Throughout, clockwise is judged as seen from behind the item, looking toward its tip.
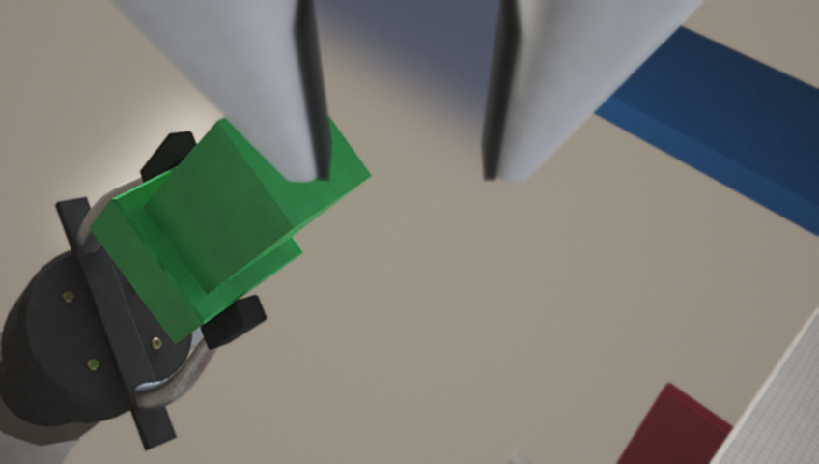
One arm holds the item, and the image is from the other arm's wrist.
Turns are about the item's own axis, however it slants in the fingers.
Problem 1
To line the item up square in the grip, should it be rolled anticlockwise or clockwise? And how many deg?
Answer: anticlockwise, 16°

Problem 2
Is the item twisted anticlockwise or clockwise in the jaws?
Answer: clockwise
